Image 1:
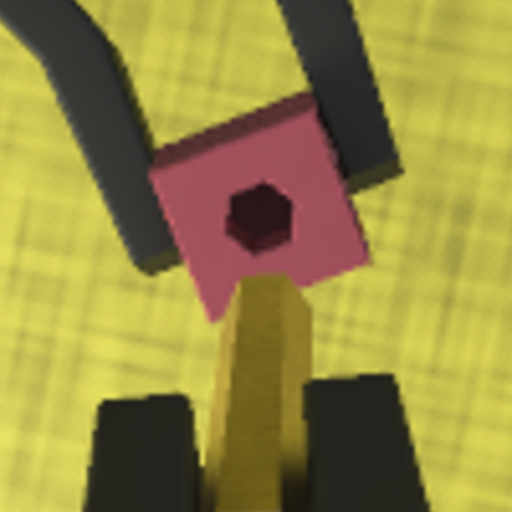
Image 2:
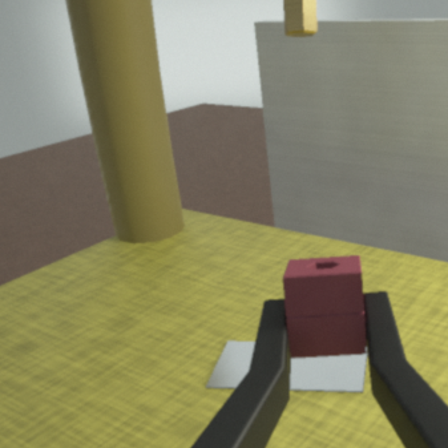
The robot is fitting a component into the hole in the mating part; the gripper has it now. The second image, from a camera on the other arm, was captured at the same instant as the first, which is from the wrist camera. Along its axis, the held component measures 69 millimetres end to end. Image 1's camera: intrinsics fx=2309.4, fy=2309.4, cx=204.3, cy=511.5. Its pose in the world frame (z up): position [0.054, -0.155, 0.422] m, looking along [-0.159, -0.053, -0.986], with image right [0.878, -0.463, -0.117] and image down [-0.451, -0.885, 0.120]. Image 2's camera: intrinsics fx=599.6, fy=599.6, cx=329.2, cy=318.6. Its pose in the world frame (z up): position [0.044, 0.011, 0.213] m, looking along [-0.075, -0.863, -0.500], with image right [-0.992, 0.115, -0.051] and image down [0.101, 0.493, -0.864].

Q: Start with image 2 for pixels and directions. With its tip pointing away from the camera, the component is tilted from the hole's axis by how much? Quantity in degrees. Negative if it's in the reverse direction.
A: -2
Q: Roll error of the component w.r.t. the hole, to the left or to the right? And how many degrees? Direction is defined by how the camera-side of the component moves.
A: left, 15 deg
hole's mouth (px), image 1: (261, 218)
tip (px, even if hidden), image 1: (267, 310)
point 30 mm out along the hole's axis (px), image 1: (260, 264)
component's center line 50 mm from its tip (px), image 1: (257, 476)
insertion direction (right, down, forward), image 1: [0.03, -0.29, 0.96]
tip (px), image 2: (301, 35)
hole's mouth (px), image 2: (323, 265)
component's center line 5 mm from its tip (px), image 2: (299, 12)
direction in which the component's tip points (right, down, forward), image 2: [0.04, 0.96, 0.29]
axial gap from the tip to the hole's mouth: 59.0 mm
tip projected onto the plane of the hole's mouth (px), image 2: (319, 265)
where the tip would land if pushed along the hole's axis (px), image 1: (267, 211)
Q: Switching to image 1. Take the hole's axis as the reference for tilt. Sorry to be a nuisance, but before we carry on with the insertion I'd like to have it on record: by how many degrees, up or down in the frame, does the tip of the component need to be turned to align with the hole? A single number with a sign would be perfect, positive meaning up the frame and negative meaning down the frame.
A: -3°
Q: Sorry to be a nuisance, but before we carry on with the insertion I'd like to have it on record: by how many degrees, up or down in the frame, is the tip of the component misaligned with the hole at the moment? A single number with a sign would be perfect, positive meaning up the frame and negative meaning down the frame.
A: +3°
